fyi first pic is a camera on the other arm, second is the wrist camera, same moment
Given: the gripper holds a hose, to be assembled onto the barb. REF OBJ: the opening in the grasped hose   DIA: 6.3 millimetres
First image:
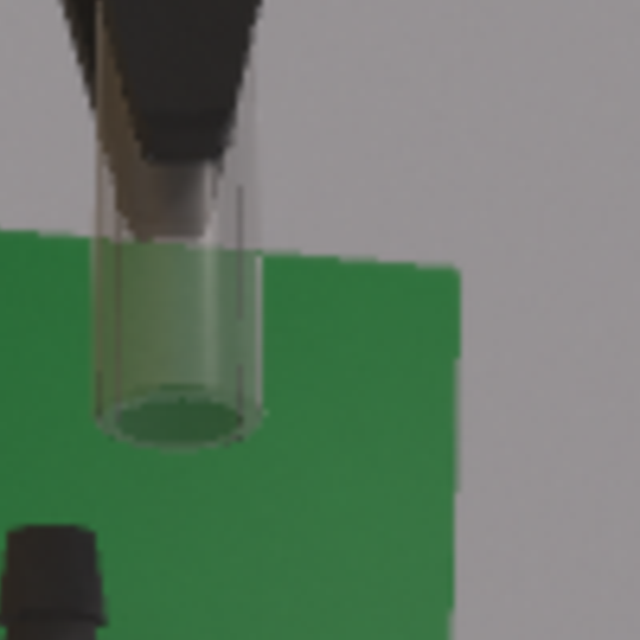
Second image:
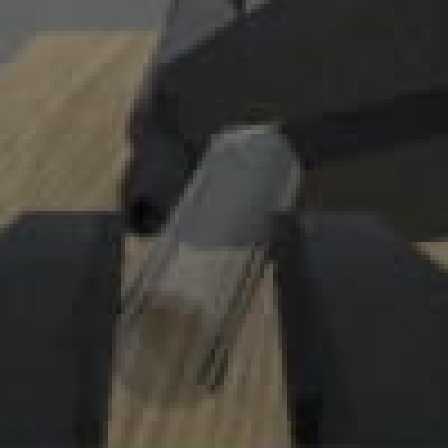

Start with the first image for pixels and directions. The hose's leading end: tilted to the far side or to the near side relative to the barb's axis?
near side
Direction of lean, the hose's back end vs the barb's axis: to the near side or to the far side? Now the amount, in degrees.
6.8° to the far side
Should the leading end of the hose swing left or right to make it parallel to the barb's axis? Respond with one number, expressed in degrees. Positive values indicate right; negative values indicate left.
0.0
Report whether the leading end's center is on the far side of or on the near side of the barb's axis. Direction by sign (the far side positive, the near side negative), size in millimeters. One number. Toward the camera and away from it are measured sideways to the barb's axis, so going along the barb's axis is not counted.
-10
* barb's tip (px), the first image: [51, 533]
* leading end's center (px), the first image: [179, 422]
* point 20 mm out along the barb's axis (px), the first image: [54, 173]
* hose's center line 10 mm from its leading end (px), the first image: [177, 239]
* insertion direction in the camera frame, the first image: [0.00, 0.94, -0.35]
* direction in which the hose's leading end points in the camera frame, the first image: [0.00, 0.89, -0.46]
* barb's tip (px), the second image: [142, 215]
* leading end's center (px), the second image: [252, 169]
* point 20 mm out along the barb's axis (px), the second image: [108, 324]
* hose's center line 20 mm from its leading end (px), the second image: [204, 272]
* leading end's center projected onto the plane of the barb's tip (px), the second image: [255, 154]
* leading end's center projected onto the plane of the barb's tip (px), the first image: [179, 489]
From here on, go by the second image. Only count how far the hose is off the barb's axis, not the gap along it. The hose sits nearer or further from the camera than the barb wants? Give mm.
Nearer, 8 mm.
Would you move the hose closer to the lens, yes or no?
No
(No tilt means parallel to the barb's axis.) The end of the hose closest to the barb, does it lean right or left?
It leans right.
